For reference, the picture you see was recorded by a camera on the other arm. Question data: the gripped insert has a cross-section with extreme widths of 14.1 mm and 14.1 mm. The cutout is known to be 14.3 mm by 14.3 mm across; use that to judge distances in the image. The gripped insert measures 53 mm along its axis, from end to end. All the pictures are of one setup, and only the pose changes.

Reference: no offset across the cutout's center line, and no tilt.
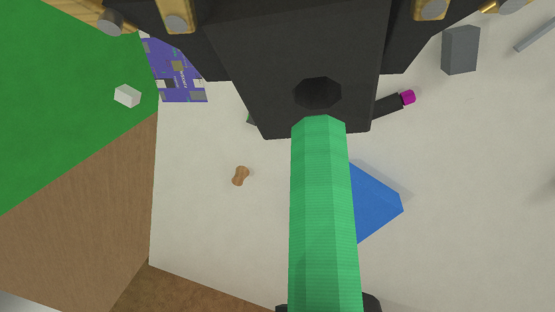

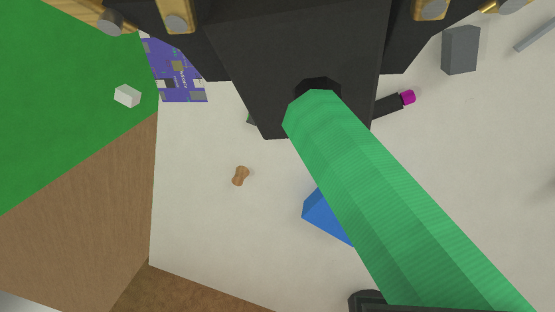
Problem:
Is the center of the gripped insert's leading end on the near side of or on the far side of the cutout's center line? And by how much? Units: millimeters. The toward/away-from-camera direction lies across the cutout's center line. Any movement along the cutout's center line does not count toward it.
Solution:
9.1 mm to the near side
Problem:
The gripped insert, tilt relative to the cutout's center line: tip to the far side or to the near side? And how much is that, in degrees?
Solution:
11° to the far side
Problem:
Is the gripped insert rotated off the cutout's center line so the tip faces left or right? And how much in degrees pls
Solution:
26° left

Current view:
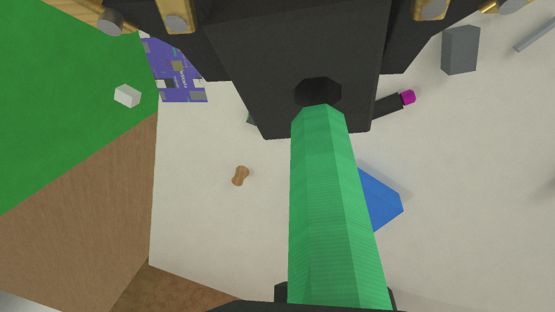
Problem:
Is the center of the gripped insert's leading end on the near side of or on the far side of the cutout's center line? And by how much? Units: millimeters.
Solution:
0.0 mm
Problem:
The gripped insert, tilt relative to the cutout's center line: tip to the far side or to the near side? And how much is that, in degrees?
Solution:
20° to the far side
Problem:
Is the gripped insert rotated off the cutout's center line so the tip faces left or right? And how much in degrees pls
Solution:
3° left

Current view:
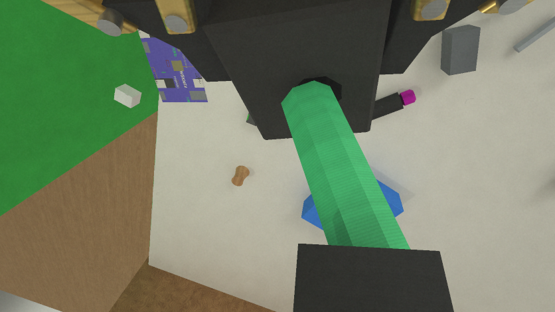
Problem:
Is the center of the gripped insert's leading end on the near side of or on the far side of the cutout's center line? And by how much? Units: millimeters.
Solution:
2.4 mm to the near side
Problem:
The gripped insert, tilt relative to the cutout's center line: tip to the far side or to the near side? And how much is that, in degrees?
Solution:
2° to the far side
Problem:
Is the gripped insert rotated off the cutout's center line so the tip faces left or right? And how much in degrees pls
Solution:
17° left

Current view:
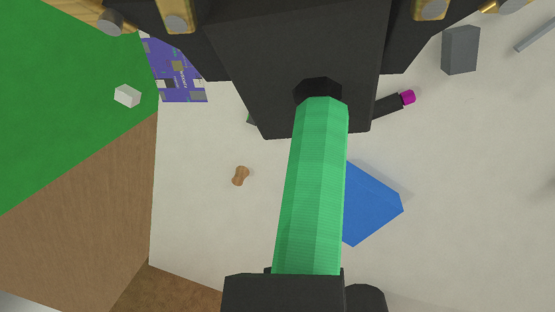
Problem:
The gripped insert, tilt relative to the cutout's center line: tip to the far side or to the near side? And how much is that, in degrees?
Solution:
4° to the near side
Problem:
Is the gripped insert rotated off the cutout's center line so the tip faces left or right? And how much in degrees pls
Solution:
8° right

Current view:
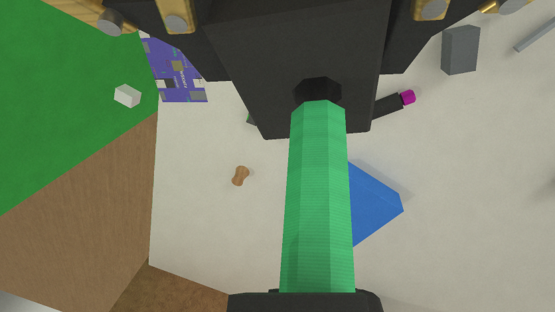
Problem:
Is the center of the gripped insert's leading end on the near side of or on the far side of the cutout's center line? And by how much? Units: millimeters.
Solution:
1.5 mm to the near side
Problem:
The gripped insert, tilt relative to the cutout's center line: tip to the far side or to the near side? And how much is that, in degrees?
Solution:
1° to the far side
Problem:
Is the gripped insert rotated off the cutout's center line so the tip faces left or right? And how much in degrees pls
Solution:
2° right

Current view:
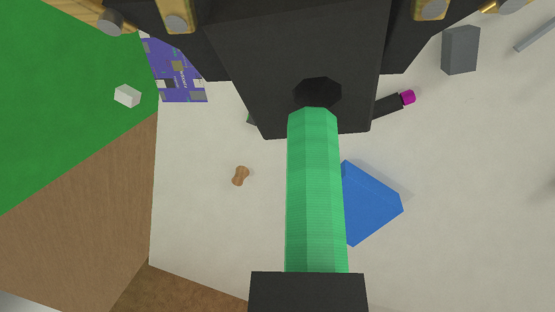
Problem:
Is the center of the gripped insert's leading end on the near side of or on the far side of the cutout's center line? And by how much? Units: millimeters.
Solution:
4.5 mm to the far side
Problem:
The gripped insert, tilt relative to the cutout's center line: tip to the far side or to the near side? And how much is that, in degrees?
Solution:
2° to the near side
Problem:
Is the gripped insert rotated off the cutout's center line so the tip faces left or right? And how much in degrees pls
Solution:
0°

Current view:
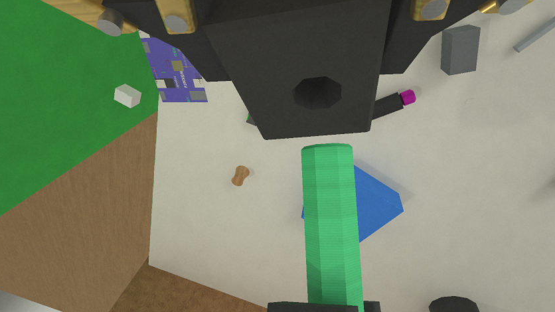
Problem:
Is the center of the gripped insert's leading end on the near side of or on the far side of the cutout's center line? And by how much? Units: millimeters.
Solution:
5.5 mm to the far side
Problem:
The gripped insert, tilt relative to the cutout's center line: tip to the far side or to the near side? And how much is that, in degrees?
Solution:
22° to the near side
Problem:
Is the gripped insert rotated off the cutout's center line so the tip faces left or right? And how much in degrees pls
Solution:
1° left
